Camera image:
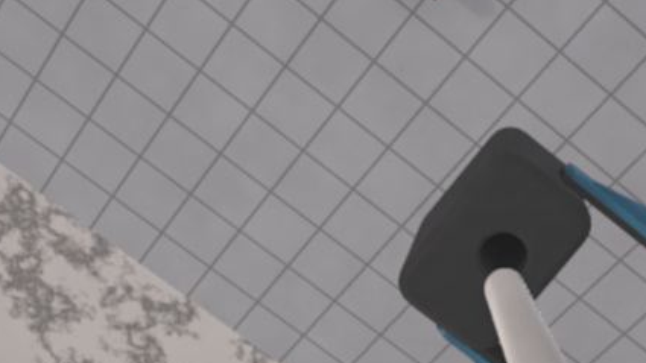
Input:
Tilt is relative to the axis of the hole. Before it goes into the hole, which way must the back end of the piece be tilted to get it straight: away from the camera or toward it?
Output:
The back end must be tilted 4.8° away from the camera.

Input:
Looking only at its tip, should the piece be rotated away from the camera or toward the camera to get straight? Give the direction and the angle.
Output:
Toward the camera, 4.8°

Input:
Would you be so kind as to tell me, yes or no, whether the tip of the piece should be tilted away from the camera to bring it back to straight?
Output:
No

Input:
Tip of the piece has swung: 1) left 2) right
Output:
1

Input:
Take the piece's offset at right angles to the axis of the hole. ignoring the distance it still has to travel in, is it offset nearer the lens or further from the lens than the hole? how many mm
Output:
further from the lens, 4.6 mm
